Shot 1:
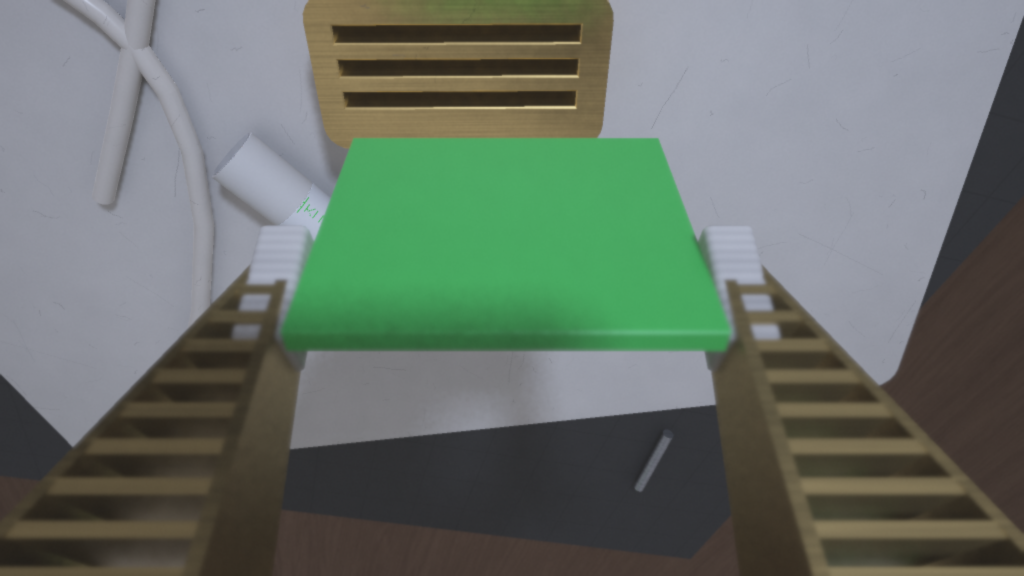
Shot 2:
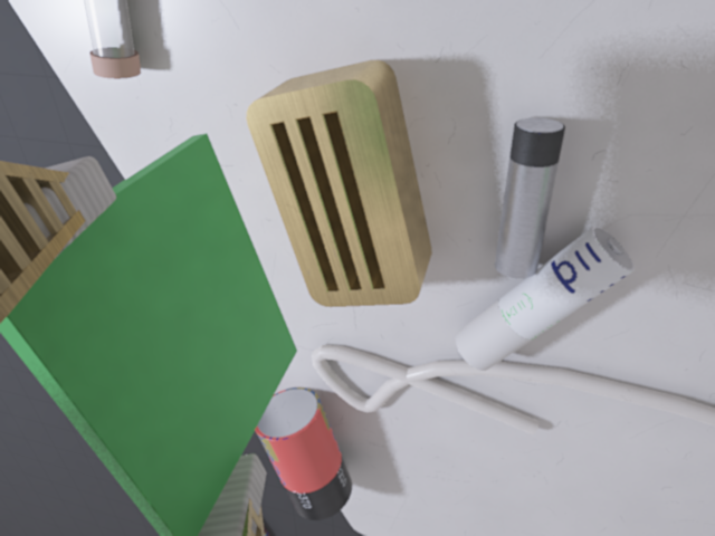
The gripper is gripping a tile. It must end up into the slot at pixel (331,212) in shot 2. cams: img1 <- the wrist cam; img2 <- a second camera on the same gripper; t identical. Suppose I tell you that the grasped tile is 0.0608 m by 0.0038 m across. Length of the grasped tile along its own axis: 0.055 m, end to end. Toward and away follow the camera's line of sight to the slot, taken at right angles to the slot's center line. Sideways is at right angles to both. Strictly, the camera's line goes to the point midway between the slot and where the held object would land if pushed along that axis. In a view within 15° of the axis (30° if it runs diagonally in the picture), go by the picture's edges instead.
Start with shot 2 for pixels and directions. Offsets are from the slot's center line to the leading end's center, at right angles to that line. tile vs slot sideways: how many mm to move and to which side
10.2 mm, right
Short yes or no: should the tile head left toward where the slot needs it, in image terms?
No
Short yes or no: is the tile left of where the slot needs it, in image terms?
Yes
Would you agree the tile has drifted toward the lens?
Yes
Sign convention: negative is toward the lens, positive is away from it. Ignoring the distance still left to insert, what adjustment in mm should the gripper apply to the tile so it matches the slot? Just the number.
5.8
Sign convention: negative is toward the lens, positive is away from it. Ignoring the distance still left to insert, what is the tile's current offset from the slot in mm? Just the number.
-5.8
